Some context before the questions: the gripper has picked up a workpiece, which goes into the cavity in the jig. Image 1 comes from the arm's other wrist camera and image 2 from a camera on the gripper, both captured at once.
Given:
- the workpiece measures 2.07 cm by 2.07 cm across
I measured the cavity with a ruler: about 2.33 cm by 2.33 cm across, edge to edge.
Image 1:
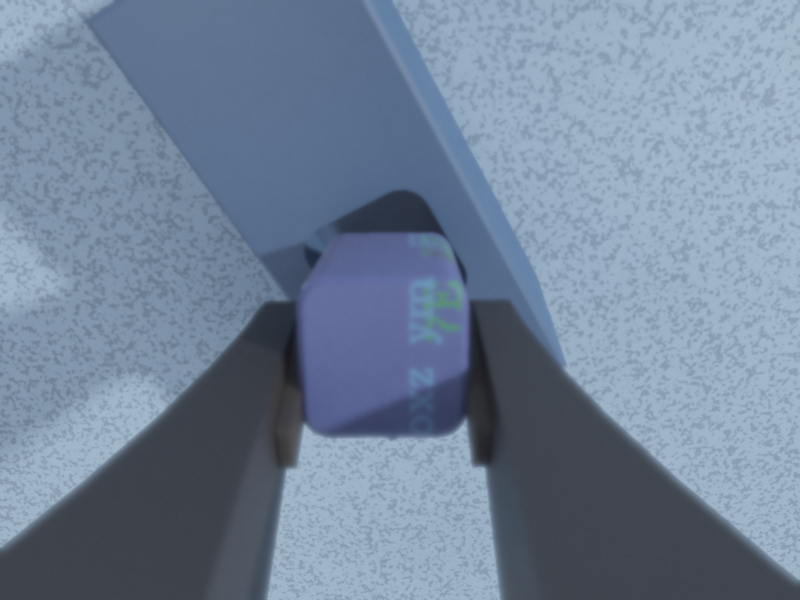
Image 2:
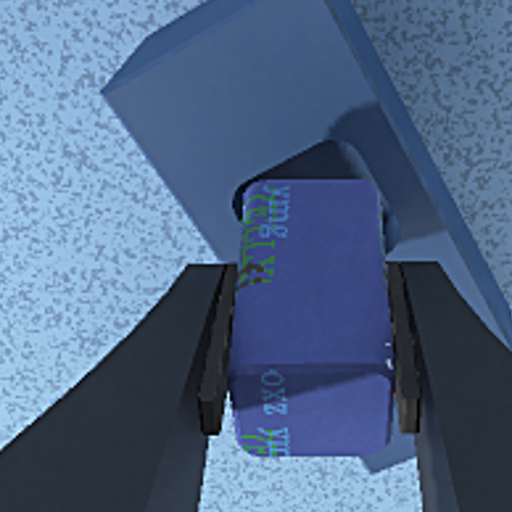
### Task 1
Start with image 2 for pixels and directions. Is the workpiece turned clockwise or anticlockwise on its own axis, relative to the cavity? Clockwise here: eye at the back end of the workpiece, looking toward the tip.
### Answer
clockwise

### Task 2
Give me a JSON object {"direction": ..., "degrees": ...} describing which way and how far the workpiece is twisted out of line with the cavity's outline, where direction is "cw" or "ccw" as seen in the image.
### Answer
{"direction": "cw", "degrees": 28}

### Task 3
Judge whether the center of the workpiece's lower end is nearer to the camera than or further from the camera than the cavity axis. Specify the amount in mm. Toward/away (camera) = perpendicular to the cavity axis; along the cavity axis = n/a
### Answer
1.9 mm nearer

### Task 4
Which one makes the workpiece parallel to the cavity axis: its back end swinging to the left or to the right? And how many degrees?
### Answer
1° left

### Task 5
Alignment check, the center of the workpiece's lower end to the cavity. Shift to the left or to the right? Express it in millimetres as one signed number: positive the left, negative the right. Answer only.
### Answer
-0.7

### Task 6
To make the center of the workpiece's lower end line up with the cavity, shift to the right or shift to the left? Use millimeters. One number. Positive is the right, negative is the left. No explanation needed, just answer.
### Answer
0.7

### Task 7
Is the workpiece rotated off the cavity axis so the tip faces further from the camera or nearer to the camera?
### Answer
nearer
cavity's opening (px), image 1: (386, 265)
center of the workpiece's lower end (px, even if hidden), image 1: (389, 293)
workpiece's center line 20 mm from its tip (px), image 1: (386, 326)
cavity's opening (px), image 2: (317, 219)
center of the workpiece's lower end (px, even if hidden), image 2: (312, 226)
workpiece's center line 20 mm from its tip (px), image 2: (312, 323)
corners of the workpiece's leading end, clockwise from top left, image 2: (248, 181), (374, 179), (370, 267), (257, 268)
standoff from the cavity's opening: 6.4 mm
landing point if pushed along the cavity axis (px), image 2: (313, 209)
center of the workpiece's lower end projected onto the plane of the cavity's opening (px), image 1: (389, 275)

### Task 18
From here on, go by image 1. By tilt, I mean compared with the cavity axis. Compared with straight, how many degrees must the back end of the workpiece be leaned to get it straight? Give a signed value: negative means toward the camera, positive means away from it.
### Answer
+16°

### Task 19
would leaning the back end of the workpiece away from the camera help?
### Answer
yes
